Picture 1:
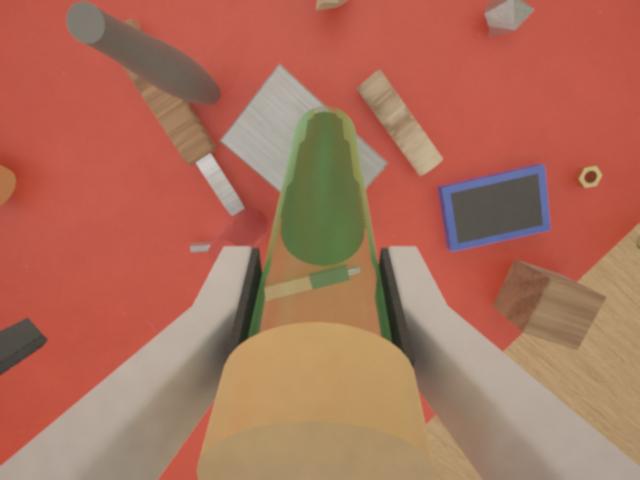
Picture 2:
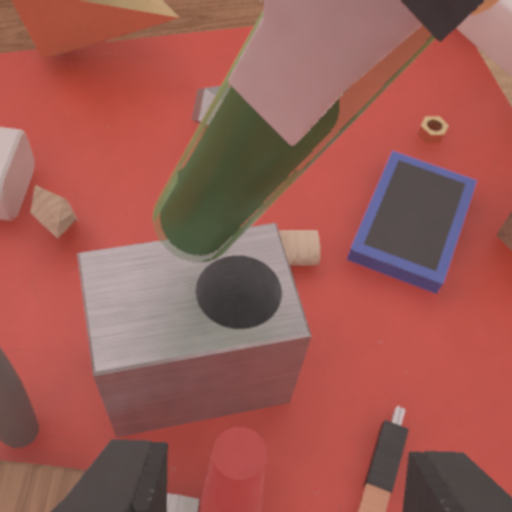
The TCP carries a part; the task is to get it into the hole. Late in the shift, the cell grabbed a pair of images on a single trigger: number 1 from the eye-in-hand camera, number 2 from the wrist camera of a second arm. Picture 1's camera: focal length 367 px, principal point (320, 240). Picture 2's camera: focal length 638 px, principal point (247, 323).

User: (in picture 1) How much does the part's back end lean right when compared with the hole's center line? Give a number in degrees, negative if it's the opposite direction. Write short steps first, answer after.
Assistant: Tip at (324, 136)
50 mm back along its center line: (323, 191)
If it were straight, that would be at (327, 129)
The difference has a component of 3.2 px left
At about 3.24 px/mm, that's 3.2 / 3.24 = 1.0 mm
Its back end leans asin(1.0 / 50) = 1° that way, so its tip points right
So: -1

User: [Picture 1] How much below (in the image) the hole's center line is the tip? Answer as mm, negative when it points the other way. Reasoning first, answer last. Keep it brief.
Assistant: Tip at (324, 136), hole at (324, 177)
Gap along the axis ≈ 22.3 mm
Pushed straight in, it lands at (324, 139)
Its miss has a component of 38.3 px up in the image
Scale that way ≈ 2.07 px/mm
Offset = 38.3 / 2.07 = 18.5 mm
So: -18.5

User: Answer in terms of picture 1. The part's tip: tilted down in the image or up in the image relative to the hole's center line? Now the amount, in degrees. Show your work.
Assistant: Tip at (324, 136)
50 mm back along its center line: (323, 191)
If it were straight, that would be at (327, 129)
The difference has a component of 62.8 px down in the image
At about 3.31 px/mm, that's 62.8 / 3.31 = 19.0 mm
Its back end leans asin(19.0 / 50) = 22° that way, so its tip points up in the image
So: 22° up
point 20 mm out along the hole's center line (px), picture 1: (325, 180)
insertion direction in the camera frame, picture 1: [0.00, -0.23, 0.97]
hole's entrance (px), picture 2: (238, 291)
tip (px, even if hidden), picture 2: (194, 223)
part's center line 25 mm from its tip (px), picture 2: (218, 190)
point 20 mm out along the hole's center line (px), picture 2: (242, 257)
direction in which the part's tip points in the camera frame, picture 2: [-0.35, 0.22, 0.91]
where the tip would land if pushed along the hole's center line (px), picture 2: (194, 263)

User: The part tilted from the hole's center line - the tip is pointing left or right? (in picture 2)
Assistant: left

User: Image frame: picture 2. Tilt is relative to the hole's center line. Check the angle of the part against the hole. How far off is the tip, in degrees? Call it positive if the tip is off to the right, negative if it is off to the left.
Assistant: -17°

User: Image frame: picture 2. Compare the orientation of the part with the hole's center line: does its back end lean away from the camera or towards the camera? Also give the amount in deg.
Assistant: 14° towards

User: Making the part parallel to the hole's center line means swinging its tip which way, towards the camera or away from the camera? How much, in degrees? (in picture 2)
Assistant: 14° towards
